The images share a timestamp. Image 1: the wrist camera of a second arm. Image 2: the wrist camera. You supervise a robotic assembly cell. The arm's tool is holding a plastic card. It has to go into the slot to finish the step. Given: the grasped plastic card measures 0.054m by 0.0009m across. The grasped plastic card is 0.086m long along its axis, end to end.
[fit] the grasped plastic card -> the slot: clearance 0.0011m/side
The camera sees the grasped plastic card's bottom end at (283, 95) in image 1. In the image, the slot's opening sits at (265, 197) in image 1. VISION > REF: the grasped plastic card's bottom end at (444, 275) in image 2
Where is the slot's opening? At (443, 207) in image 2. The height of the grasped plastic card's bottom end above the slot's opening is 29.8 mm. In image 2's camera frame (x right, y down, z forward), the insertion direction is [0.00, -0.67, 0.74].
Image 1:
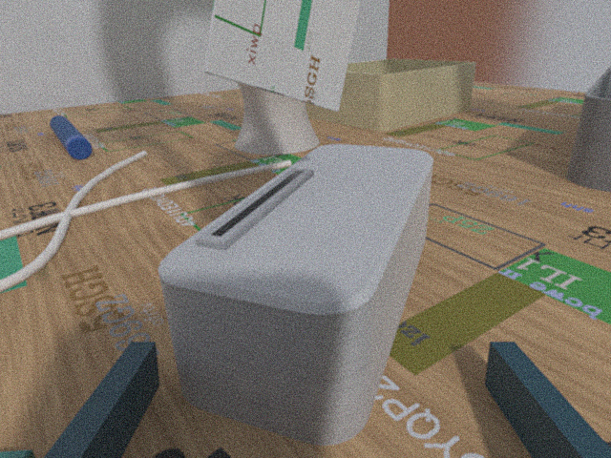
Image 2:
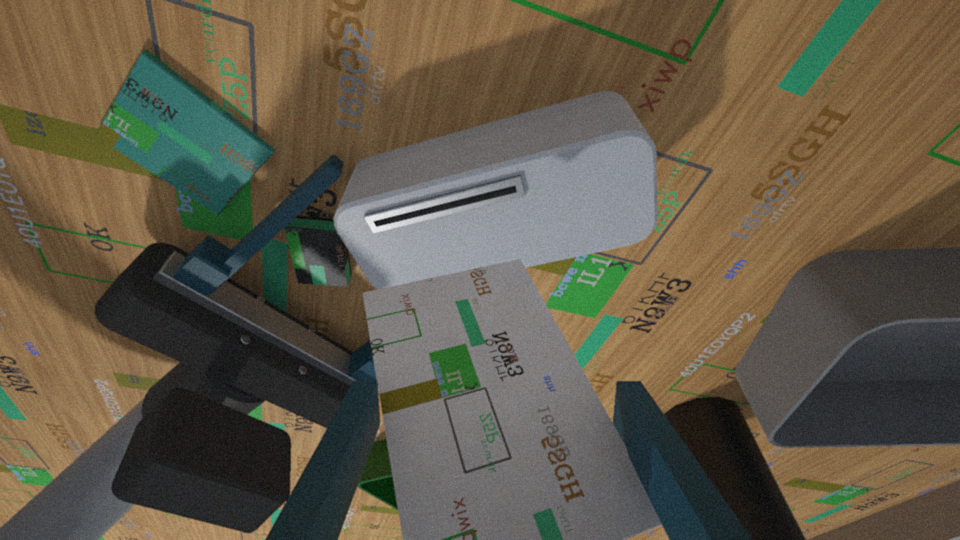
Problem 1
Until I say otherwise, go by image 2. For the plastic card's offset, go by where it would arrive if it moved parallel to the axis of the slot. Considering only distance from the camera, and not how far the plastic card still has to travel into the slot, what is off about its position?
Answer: It is too far from the camera
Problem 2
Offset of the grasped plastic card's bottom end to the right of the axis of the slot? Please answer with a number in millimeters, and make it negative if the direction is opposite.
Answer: 3
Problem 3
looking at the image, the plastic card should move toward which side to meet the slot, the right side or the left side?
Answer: the left side
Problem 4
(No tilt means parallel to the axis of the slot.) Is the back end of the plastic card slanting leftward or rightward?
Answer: It slants rightward.
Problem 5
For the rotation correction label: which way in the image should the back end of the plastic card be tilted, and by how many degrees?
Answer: Left, 17.6°
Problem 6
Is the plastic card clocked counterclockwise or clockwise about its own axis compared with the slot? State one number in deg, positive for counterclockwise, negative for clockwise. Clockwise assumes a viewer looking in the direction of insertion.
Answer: -16.3
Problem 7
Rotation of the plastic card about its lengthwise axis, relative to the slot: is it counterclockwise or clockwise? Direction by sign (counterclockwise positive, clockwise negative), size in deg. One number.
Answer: -16.3
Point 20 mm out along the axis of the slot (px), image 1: (260, 130)
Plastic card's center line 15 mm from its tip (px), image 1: (293, 36)
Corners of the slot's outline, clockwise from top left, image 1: (210, 235), (296, 170), (304, 170), (220, 236)
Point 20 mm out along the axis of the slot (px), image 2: (439, 240)
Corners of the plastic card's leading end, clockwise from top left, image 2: (366, 291), (516, 259), (516, 261), (367, 293)
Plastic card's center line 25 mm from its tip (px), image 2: (465, 332)
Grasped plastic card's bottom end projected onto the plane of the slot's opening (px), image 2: (449, 223)
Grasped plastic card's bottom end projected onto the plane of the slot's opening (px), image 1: (288, 200)
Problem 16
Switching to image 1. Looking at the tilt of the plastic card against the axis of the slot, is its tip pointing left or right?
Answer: Left
